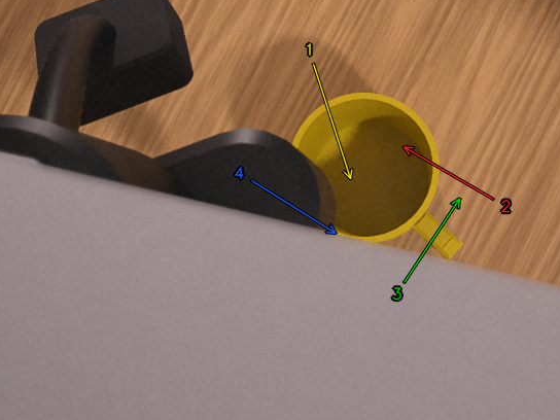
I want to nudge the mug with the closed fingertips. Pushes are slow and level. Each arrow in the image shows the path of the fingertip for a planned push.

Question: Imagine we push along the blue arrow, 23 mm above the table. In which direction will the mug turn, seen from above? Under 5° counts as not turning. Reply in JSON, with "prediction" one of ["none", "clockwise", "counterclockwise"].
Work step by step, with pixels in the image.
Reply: The push goes from (251, 180) to (335, 233).
In the image, it goes mostly right.
The center of mass is at (375, 181).
The push's line passes below the center of mass.
Pushing right, below the center of mass, turns it counterclockwise.
Answer: {"prediction": "counterclockwise"}
